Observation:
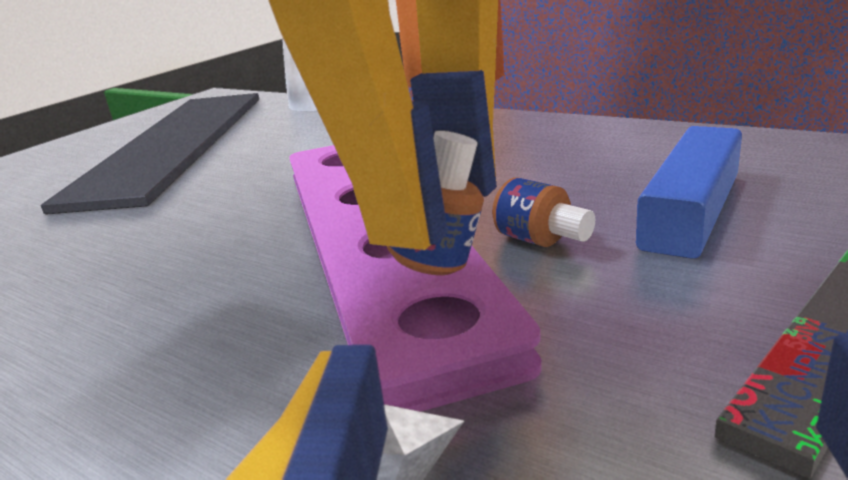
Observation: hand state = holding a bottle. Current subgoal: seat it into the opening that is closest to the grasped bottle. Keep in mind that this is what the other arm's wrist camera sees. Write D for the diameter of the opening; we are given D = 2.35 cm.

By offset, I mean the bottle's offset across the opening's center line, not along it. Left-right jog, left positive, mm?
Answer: -2 mm
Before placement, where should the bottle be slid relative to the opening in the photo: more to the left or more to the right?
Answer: It should be slid more to the right.
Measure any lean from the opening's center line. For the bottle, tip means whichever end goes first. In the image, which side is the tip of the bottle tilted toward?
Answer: Left
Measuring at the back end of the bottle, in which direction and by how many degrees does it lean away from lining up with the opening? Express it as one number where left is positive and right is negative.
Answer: -19.3°
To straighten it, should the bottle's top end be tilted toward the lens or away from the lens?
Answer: Toward the lens, 4.3 degrees.
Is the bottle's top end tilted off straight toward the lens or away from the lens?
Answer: Away from the lens, 4.3 degrees.
